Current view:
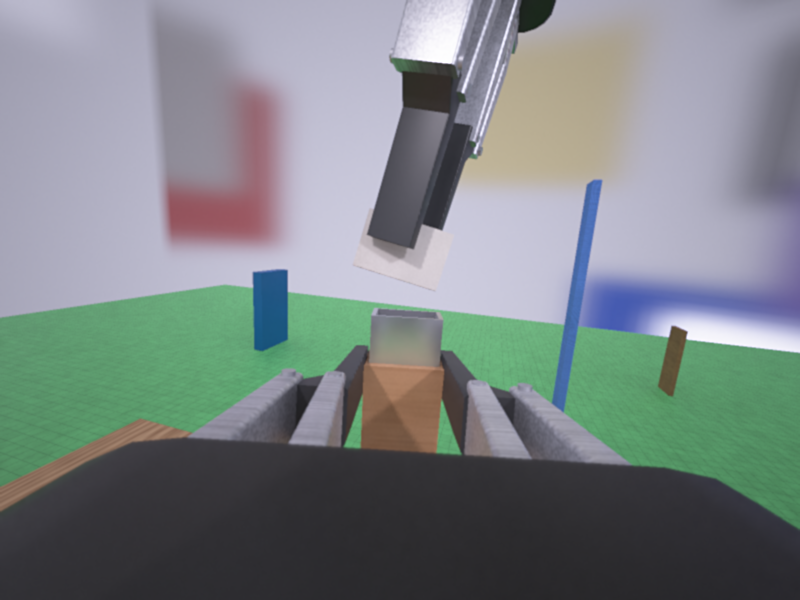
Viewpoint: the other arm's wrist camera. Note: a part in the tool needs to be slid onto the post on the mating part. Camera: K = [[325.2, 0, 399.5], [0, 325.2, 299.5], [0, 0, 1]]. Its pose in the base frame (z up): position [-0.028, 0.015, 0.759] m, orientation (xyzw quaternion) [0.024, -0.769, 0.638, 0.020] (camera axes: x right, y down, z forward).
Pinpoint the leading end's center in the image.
(394, 277)

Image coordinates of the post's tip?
(407, 313)

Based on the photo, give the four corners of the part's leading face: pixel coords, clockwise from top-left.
(352, 265), (359, 265), (431, 288), (435, 291)

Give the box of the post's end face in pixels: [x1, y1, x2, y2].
[371, 307, 443, 319]

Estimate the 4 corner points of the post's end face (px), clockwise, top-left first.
(374, 307), (439, 312), (443, 319), (371, 315)

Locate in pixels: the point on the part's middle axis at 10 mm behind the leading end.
(401, 256)

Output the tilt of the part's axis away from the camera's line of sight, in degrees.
87.6

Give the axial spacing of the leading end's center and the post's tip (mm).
16.6

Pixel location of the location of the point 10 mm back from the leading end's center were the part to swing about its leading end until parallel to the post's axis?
(396, 255)

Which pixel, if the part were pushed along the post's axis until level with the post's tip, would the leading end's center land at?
(392, 312)

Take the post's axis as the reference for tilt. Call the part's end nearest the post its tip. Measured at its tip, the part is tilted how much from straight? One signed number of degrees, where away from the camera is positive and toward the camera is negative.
-5.2°

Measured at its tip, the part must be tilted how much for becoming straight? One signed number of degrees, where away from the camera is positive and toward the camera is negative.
+5.2°

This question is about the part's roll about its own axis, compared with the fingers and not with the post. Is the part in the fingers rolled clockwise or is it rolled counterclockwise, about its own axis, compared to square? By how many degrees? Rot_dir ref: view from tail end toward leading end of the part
18.9 deg counterclockwise

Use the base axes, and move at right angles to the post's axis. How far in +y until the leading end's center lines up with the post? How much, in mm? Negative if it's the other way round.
0.0

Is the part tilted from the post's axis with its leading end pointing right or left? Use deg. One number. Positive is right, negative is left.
-13.9

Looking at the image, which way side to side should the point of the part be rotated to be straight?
Right

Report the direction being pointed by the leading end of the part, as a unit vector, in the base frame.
[0.24, 0.08, -0.97]

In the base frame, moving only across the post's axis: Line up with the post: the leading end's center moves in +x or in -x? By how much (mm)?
6.8 mm -x

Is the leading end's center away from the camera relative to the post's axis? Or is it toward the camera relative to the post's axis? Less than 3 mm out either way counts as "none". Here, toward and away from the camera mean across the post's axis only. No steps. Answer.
none

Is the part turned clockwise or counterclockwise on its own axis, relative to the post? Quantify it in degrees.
1.1 deg clockwise
